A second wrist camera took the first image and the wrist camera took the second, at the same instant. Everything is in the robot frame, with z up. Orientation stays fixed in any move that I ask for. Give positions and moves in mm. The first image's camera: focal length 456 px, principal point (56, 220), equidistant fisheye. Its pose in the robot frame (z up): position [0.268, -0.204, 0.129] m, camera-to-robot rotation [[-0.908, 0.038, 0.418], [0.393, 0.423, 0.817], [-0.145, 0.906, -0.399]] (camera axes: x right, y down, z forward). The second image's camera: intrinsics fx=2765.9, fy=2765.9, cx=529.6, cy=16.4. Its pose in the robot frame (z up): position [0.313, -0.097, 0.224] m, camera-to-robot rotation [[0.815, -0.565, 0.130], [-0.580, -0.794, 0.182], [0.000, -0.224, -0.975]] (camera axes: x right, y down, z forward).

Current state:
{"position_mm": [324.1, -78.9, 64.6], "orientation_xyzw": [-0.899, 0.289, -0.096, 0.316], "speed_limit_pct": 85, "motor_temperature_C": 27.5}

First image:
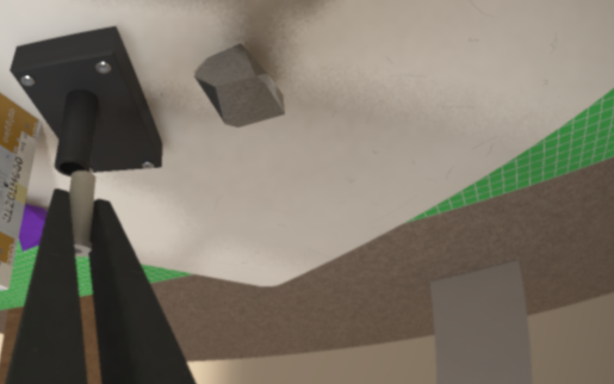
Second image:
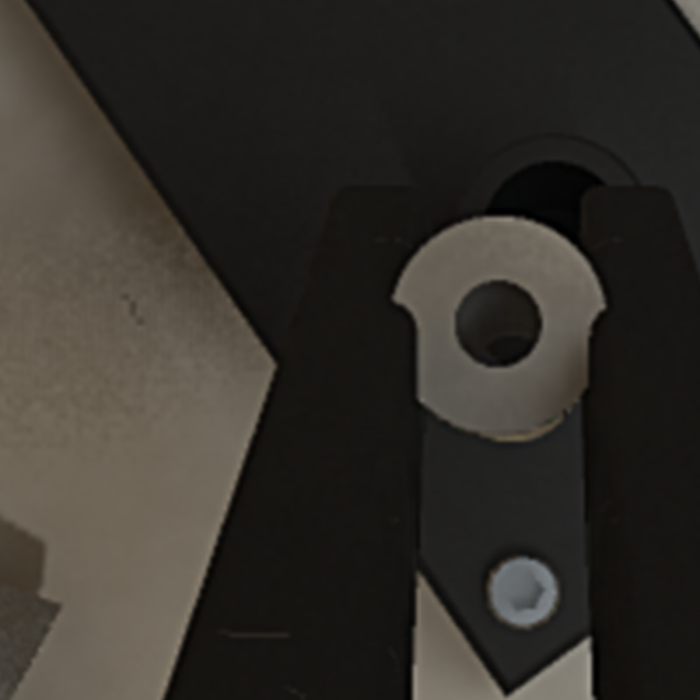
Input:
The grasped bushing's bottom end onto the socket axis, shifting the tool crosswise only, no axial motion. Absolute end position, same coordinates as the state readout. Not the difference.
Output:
[332.0, -72.4, 64.6]
